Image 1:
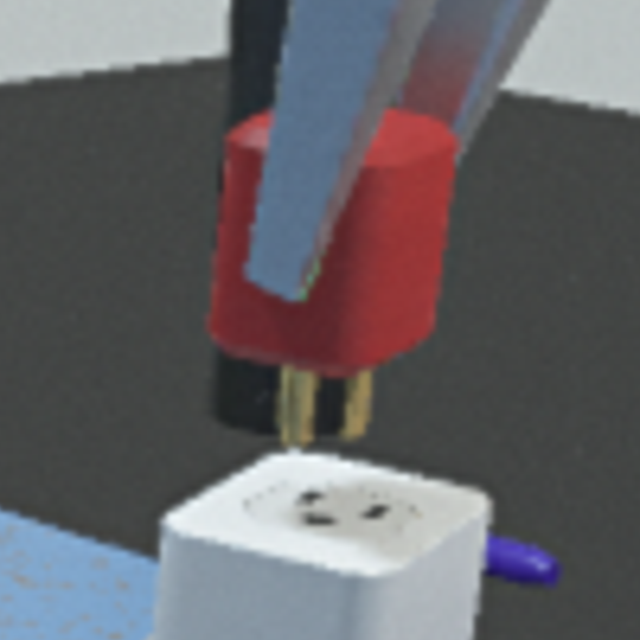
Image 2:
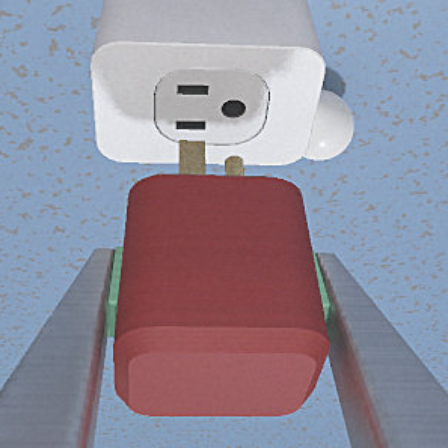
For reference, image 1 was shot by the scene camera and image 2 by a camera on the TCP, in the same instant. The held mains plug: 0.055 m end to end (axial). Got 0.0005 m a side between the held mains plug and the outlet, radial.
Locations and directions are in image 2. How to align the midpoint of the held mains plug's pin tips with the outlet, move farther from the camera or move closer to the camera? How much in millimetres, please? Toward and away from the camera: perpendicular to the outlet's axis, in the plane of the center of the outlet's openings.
Closer, 6 mm
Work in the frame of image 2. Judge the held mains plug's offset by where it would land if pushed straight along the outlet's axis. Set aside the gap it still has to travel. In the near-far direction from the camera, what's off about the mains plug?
It's too far from the camera.
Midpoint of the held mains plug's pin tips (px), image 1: [308, 435]
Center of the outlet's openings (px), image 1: [331, 511]
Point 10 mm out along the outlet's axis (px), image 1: [337, 456]
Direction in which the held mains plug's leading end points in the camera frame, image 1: [-0.09, 0.92, 0.39]
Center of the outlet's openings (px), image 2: [211, 108]
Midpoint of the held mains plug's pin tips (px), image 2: [210, 159]
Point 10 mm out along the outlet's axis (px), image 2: [212, 135]
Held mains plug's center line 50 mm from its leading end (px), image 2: [218, 361]
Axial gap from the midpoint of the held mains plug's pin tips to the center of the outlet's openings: 13 mm
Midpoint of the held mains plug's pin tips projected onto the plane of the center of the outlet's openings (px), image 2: [209, 124]
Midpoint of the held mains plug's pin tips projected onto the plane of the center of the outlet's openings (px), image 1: [300, 504]
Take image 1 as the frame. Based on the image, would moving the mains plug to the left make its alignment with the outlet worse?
Yes
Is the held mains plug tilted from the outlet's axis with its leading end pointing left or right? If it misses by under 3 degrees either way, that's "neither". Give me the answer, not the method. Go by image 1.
neither
